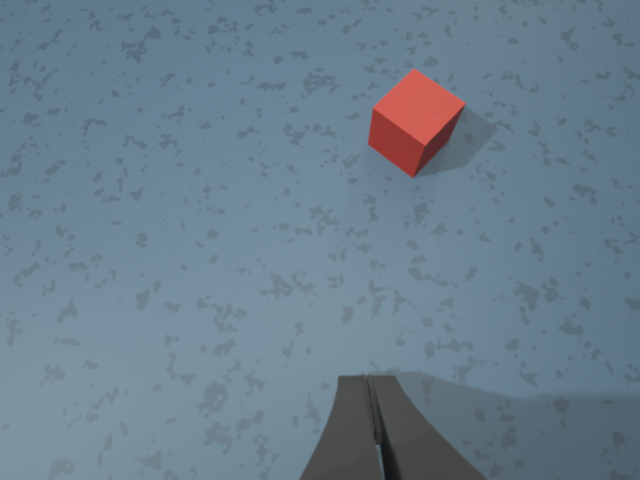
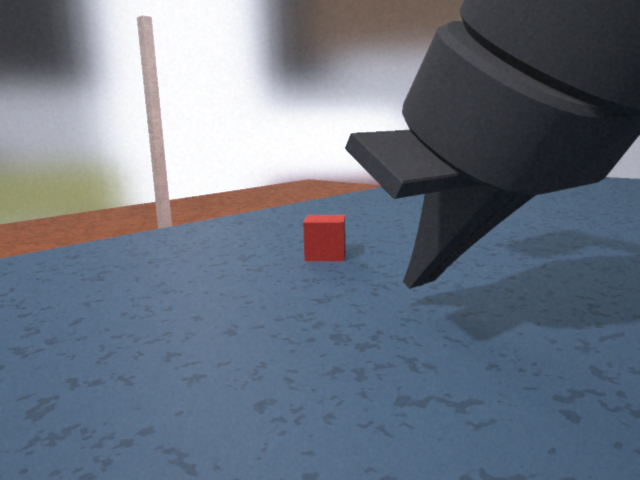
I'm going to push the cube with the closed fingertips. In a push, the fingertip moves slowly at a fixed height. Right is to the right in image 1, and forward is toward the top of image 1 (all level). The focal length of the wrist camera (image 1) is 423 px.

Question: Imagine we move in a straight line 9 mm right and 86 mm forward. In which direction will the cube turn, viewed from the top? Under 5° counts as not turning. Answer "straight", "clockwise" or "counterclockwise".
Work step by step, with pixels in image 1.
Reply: The push goes from [366, 380] to [382, 130].
In image 1, it goes mostly up.
The center of mass is at [413, 125].
The push's line passes left of the center of mass.
Pushing up, left of the center of mass, turns it clockwise.
Answer: clockwise
